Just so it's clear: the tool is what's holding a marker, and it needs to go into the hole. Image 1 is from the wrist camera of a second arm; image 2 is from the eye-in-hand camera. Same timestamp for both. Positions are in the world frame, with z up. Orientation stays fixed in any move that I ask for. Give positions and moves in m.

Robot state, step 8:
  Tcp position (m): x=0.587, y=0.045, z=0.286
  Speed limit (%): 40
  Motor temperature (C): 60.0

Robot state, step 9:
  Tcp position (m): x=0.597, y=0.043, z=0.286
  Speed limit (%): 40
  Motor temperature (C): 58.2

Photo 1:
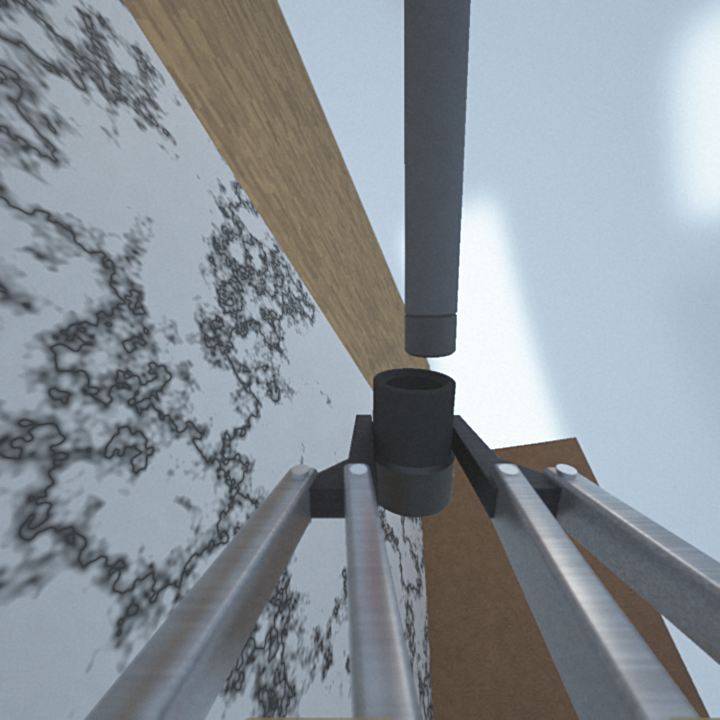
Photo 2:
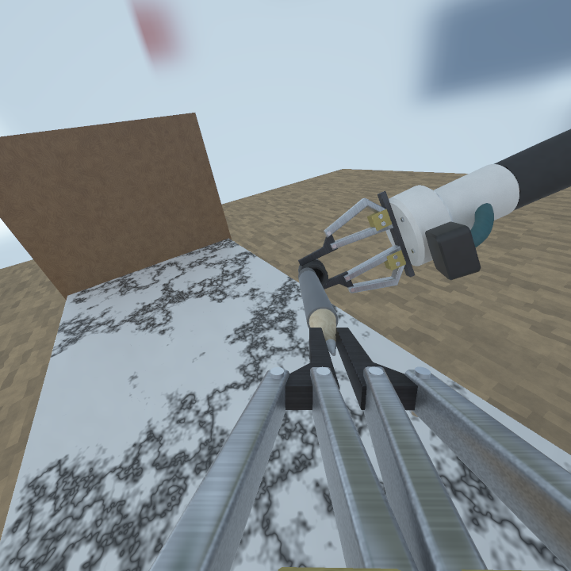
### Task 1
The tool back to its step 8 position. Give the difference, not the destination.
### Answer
x=-0.010, y=0.002, z=0.000
